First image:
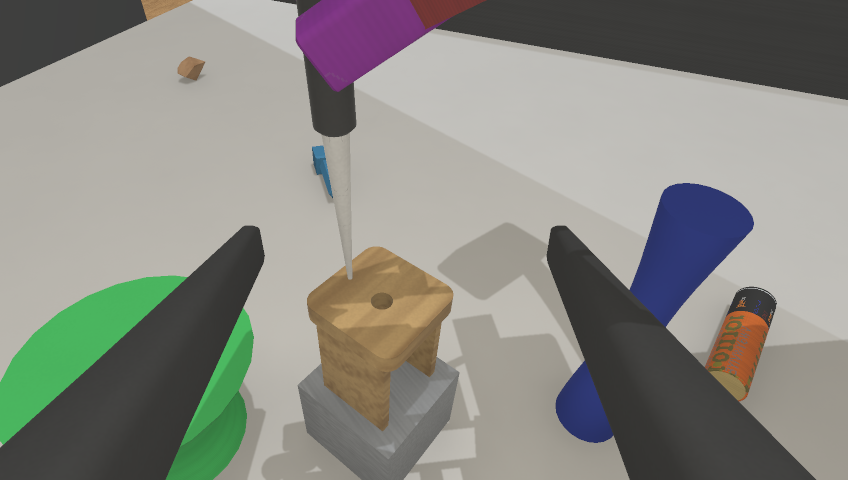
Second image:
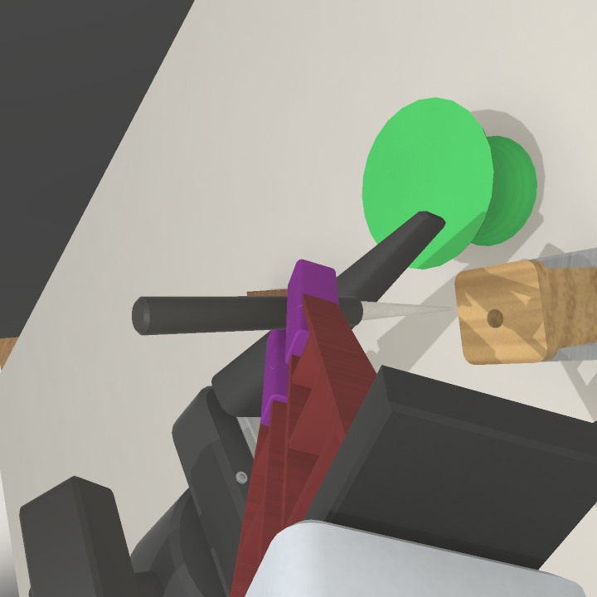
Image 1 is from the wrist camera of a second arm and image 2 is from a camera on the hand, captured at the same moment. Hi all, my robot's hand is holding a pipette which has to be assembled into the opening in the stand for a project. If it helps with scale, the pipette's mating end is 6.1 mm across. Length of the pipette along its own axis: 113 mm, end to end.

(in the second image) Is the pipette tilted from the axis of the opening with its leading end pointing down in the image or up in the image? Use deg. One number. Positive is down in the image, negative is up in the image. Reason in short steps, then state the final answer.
Leading end at (451, 308)
50 mm back along its center line: (342, 311)
If it were straight, that would be at (343, 318)
The difference has a component of 7.4 px up in the image
At about 3.4 px/mm, that's 7.4 / 3.4 = 2.2 mm
Its back end leans asin(2.2 / 50) = 3° that way, so its leading end points down in the image
=> 3

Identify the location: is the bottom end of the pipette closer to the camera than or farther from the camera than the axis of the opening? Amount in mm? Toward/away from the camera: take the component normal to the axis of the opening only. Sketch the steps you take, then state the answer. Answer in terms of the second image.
The second image: leading end at (451, 308), opening at (495, 318)
The first image: leading end at (350, 277), opening at (381, 300)
Let g be the gap along the axis, d the offset away from the second image's camera, and s the offset downward in the second image
s ≈ -4.9 mm
In the second image it looks 13.6 mm out along the axis: 0.57 g + 0.82 d + 0.02 s = 13.6
In the first image it looks 6.2 mm out along the axis: 0.65 g - 0.58 d - 0.49 s = 6.2
Solving: g = 12.8 mm, d = 7.8 mm
=> farther, 7.8 mm
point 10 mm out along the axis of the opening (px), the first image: (382, 277)
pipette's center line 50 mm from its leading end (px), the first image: (333, 106)
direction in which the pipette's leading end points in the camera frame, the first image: [-0.02, 0.75, 0.66]
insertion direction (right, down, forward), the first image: [-0.06, 0.73, 0.68]
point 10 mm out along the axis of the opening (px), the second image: (477, 320)
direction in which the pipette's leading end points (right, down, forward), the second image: [0.79, 0.00, 0.61]
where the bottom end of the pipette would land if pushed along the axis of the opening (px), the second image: (474, 306)
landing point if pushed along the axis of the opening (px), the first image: (351, 308)
